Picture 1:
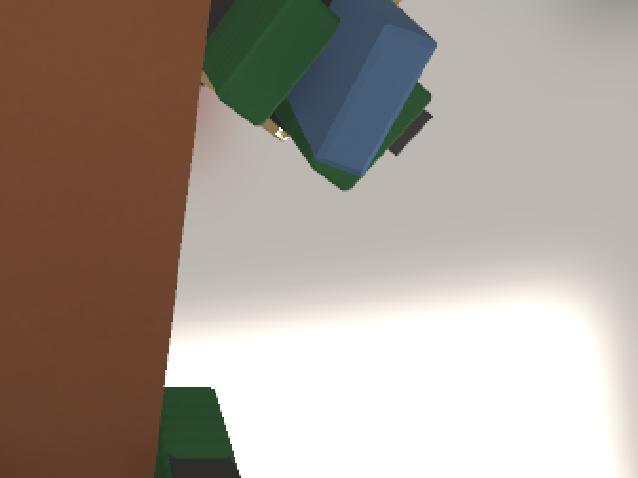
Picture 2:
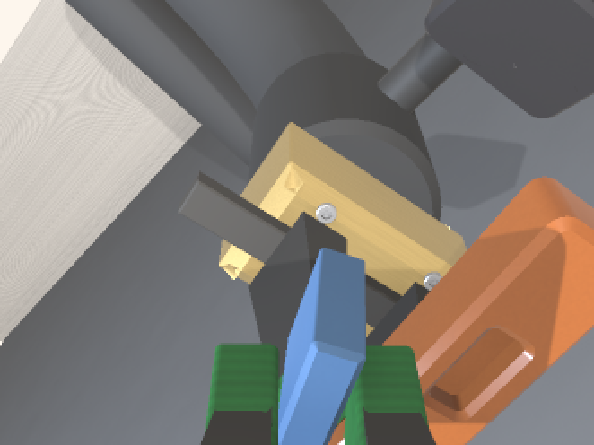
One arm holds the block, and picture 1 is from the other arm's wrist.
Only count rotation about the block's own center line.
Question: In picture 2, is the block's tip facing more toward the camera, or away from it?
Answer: away
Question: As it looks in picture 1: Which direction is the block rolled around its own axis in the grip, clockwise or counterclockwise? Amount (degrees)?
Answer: counterclockwise, 16.4°
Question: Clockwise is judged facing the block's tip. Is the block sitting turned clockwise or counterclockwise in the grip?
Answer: counterclockwise
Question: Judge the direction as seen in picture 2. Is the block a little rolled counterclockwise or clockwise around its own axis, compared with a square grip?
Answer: clockwise
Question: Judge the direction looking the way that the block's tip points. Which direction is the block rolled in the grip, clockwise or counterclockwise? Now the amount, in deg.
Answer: clockwise, 16.4°
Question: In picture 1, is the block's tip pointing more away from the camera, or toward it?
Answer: toward
